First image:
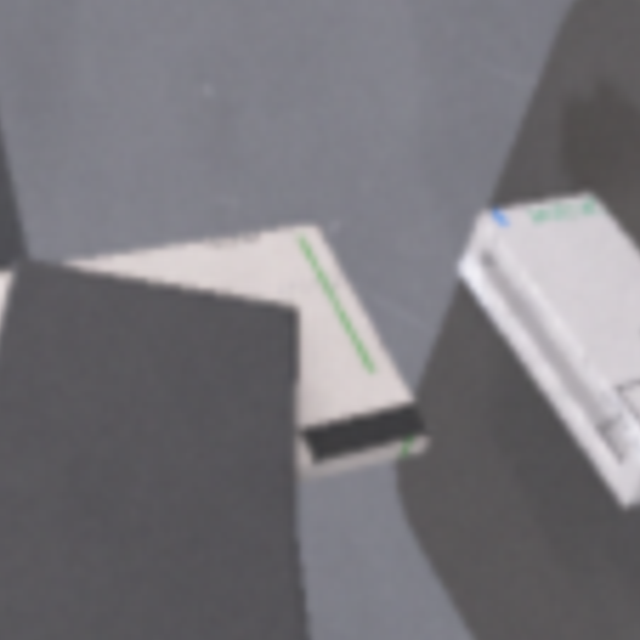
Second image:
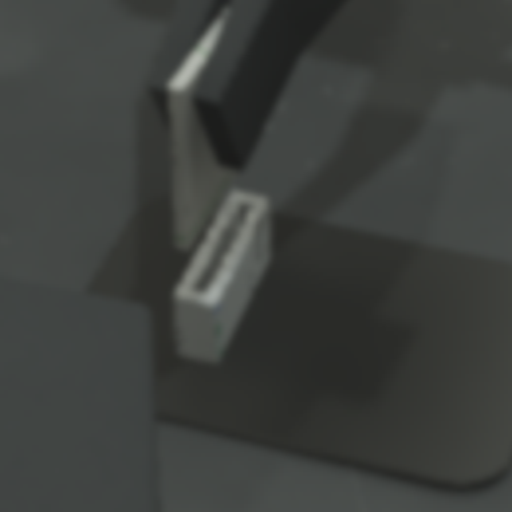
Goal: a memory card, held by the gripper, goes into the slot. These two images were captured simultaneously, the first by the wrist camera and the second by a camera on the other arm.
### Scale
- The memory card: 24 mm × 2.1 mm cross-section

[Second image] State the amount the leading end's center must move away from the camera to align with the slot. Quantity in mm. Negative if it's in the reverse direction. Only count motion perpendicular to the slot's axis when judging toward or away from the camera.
6.7
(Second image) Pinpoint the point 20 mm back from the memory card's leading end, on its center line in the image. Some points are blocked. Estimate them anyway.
(209, 106)
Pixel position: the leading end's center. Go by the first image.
(368, 331)
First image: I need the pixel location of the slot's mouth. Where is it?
(546, 352)
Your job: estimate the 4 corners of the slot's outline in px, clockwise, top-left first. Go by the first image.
(483, 247), (628, 448), (617, 469), (474, 268)
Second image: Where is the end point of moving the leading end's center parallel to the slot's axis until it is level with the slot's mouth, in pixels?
(213, 271)
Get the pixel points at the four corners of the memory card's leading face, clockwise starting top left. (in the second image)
(233, 158), (245, 161), (188, 251), (175, 247)
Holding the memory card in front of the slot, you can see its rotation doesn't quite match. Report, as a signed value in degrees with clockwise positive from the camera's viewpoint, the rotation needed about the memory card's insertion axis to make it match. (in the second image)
-3 degrees
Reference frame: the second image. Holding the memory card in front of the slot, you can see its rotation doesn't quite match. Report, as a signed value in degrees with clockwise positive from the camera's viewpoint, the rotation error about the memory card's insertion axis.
+3 degrees
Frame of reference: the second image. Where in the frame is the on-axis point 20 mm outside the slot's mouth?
(222, 153)
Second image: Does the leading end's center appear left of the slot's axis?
yes
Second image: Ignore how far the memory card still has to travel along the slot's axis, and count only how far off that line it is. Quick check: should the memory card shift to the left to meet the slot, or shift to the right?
It should shift to the right.
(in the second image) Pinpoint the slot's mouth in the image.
(224, 244)
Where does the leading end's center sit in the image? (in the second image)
(211, 203)
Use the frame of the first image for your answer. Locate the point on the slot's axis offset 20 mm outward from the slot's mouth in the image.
(352, 399)
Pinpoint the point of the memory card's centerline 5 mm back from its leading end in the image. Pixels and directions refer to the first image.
(317, 341)
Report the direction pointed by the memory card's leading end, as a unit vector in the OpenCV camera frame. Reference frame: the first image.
[0.83, -0.06, 0.55]
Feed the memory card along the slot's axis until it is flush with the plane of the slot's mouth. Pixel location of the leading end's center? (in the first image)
(505, 302)
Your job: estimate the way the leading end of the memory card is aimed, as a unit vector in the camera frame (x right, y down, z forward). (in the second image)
[-0.01, 0.77, 0.64]
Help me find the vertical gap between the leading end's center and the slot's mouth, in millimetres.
14.8 mm
